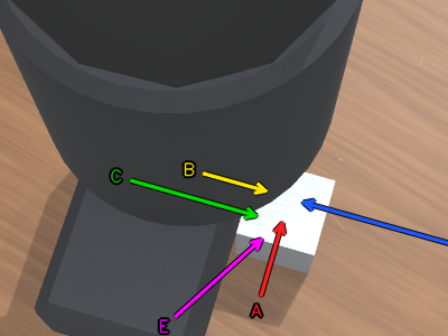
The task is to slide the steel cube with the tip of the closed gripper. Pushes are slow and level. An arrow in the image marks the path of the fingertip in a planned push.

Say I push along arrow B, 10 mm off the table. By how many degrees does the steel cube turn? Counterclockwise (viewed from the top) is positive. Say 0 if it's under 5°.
-12
